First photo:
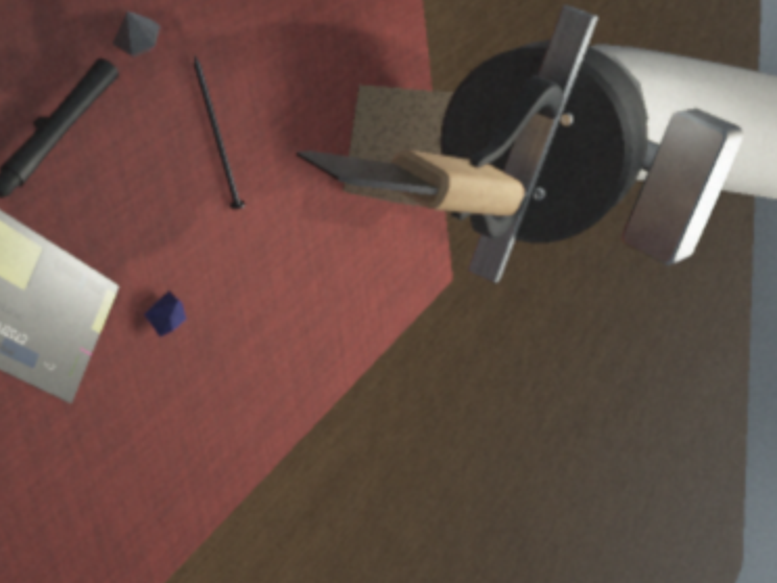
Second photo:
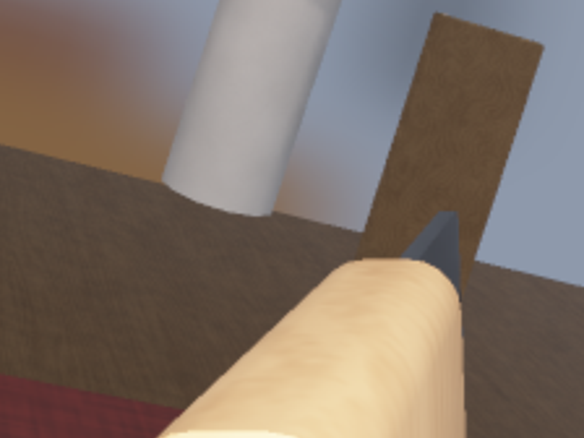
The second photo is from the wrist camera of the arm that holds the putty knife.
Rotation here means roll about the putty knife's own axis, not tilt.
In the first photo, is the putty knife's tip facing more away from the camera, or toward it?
Toward
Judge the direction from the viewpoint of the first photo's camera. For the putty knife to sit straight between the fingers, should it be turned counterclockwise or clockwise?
Counterclockwise
